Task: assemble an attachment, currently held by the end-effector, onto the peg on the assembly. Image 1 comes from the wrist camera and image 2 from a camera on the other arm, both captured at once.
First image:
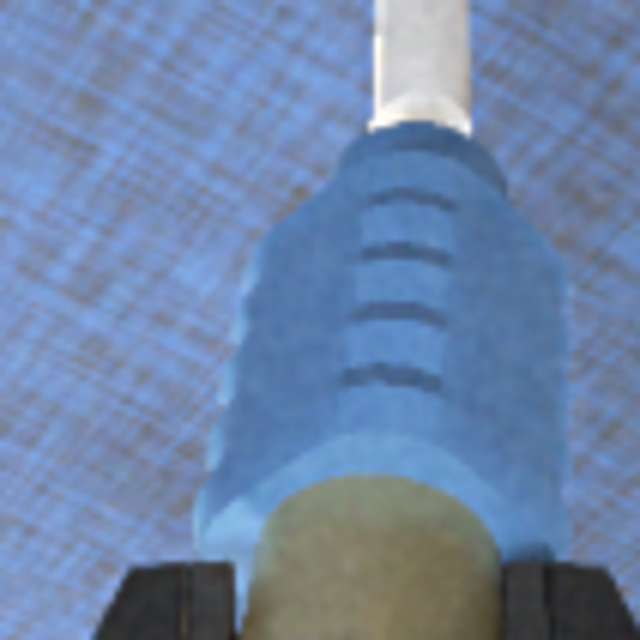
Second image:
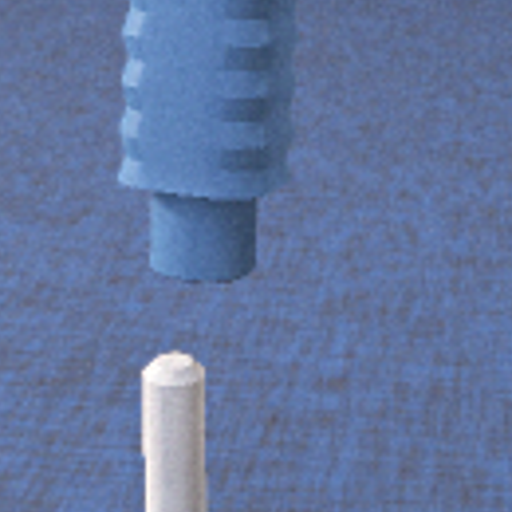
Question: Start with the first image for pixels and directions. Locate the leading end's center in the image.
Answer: [418, 195]
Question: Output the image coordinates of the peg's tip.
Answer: [421, 145]
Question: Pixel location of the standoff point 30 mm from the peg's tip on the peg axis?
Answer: [420, 416]
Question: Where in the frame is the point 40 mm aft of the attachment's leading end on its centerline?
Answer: [375, 588]
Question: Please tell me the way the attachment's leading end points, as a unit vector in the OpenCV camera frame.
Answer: [0.08, -0.61, 0.79]
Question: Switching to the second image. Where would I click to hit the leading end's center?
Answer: [202, 267]
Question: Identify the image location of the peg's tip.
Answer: [173, 360]
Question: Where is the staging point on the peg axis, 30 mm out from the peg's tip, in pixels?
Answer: [170, 129]
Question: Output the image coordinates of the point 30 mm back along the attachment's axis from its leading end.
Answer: [212, 28]
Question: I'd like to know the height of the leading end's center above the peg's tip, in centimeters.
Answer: 1.2 cm
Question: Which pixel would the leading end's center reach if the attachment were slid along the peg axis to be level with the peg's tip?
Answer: [203, 354]
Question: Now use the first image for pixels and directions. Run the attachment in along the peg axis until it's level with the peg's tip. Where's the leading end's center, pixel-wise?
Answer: [418, 101]
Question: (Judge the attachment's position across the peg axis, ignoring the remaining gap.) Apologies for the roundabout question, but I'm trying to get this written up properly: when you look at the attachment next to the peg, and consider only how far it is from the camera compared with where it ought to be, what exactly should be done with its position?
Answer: Move it farther from the camera
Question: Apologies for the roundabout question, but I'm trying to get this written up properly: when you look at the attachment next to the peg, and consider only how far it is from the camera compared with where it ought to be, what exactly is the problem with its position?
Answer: It's too close to the camera
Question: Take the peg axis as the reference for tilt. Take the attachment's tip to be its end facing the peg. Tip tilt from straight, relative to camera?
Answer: 4° away from the camera.
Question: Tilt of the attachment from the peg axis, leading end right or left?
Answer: Right
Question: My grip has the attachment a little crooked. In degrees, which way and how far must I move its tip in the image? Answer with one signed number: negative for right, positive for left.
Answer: 3°
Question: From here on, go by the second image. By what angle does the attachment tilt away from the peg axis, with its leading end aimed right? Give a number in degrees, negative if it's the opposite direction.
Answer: -3
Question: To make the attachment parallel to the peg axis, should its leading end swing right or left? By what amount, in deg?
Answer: Right, 3 degrees
